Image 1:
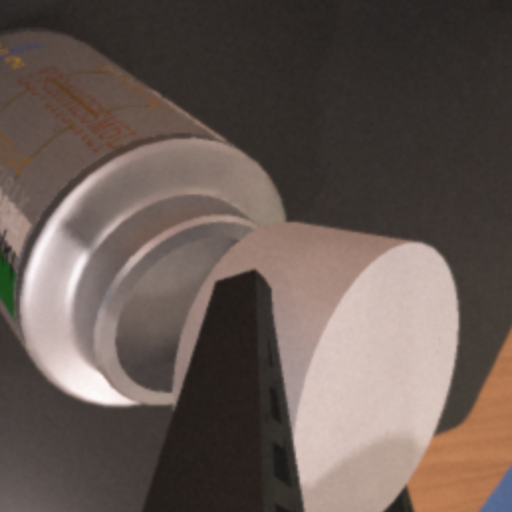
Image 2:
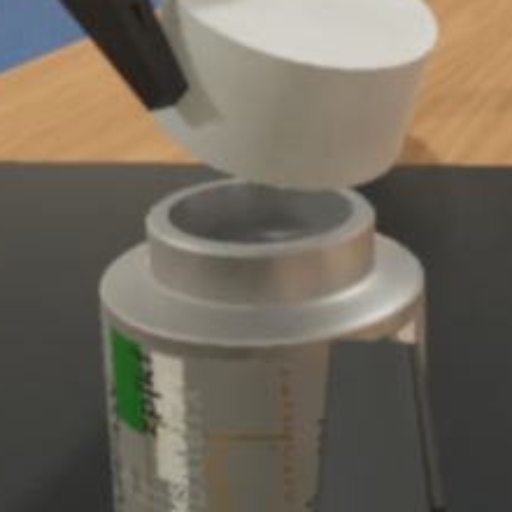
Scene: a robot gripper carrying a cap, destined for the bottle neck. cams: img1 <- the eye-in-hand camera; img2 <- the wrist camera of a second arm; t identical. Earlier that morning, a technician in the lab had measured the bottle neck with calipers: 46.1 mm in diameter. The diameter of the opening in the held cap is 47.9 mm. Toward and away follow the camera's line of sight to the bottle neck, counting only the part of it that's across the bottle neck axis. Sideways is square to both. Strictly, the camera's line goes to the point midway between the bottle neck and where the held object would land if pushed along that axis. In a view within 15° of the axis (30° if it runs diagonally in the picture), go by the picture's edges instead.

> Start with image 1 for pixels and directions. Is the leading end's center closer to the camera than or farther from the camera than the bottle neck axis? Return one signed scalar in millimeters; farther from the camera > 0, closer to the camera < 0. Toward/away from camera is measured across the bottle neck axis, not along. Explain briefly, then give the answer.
Image 1: leading end at (269, 357), bottle neck at (197, 319)
Image 2: leading end at (274, 114), bottle neck at (260, 210)
Let g be the gap along the axis, d the offset away from image 1's camera, and s the offset to the right in image 1
s ≈ 4.9 mm
In image 1 it looks 14.7 mm out along the axis: 0.72 g + 0.7 d - 0.02 s = 14.7
In image 2 it looks 18.5 mm out along the axis: 0.94 g - 0.2 d - 0.27 s = 18.5
Solving: g = 21.0 mm, d = -0.5 mm
=> -0.5
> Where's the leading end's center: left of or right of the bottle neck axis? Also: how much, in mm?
4.9 mm right
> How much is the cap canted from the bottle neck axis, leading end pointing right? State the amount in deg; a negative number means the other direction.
-21
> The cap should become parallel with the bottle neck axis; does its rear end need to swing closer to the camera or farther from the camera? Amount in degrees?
2 degrees farther
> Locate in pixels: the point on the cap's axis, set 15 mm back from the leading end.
(334, 378)
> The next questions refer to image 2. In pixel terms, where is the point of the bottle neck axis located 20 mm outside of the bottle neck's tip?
(257, 114)
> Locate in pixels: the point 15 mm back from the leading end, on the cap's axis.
(291, 47)
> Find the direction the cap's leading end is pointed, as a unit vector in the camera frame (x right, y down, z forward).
[-0.23, 0.84, 0.50]
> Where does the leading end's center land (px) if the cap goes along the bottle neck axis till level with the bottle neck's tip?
(277, 215)
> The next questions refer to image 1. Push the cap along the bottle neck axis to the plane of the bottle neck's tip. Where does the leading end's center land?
(213, 302)
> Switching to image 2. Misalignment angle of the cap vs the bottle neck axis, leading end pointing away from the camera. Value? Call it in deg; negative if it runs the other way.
16
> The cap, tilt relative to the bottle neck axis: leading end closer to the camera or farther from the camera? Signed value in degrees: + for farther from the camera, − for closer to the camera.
16
